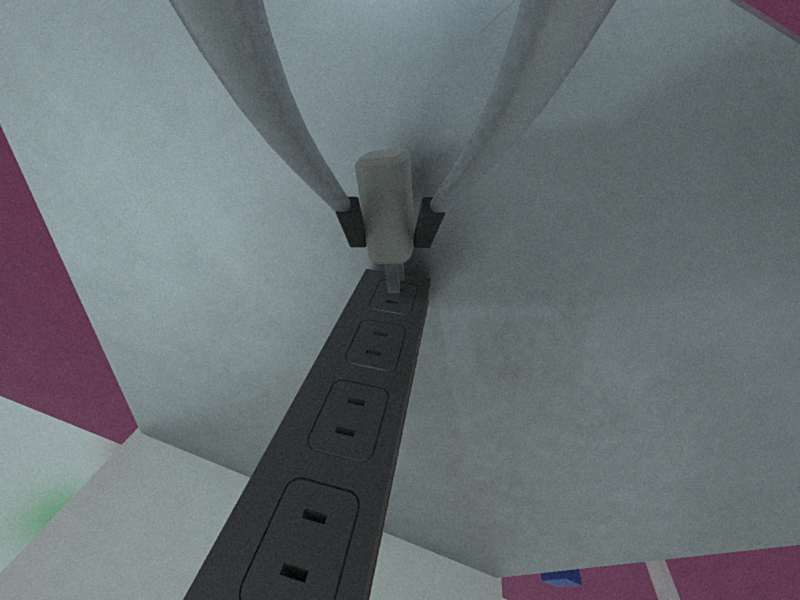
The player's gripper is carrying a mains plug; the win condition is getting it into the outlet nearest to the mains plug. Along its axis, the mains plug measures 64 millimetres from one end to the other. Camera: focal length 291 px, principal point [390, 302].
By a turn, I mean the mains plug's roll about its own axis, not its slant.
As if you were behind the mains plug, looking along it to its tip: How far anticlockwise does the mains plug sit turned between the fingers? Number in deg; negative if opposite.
-12
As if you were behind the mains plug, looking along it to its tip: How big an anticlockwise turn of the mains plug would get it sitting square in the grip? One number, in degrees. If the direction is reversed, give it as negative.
+12
